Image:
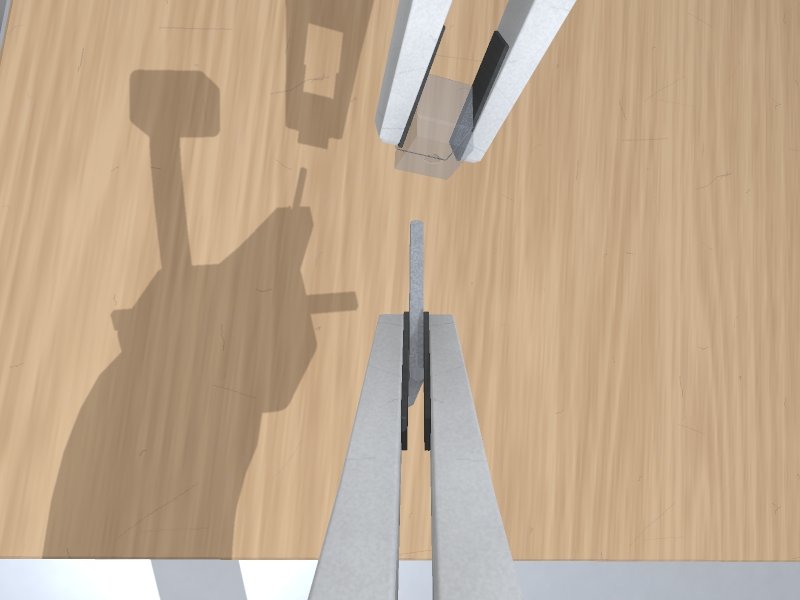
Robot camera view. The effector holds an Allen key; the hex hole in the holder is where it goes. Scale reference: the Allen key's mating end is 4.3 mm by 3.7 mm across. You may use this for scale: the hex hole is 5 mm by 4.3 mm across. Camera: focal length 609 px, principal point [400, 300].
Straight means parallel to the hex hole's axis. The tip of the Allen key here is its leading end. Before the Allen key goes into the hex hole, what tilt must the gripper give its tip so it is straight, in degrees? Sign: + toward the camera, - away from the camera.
+11°
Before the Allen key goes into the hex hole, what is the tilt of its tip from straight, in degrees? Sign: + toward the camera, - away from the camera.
-11°
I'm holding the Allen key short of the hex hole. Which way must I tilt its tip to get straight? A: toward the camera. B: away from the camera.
A
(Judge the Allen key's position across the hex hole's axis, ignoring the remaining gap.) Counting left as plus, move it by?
-4.8 mm
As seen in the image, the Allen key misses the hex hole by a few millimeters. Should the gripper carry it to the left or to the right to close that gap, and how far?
To the right, 4.8 mm
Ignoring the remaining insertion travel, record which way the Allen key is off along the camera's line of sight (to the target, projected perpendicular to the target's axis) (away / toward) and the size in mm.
Away, 2.8 mm
